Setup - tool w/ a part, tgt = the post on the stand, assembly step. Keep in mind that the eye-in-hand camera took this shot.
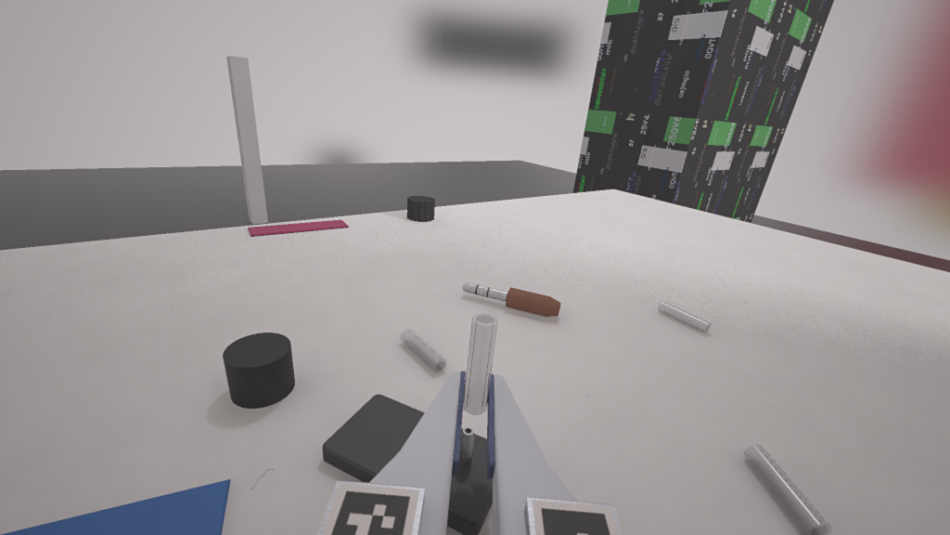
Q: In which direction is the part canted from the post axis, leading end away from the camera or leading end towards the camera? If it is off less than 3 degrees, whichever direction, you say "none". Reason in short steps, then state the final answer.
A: If it were straight, the part would be seen about 48° from end-on
It's seen about 50° from end-on
Its rear end leans 50 - 48 = 2° away from the camera, so its leading end points towards the camera
Answer: none

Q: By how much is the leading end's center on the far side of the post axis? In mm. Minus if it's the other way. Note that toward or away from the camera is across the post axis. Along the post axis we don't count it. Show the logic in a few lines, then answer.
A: Leading end at (474, 407), post at (468, 430)
Gap along the axis ≈ 11.0 mm
Pushed straight on, it lands at (471, 434)
Its miss has a component of 3.5 px towards the camera
Scale that way ≈ 2.46 px/mm
Offset = 3.5 / 2.46 = 1.4 mm
Answer: -1.4
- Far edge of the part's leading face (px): (475, 399)
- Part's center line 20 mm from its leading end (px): (481, 350)
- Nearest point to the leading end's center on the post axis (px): (471, 403)
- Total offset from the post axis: 1.8 mm
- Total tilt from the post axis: 2 degrees
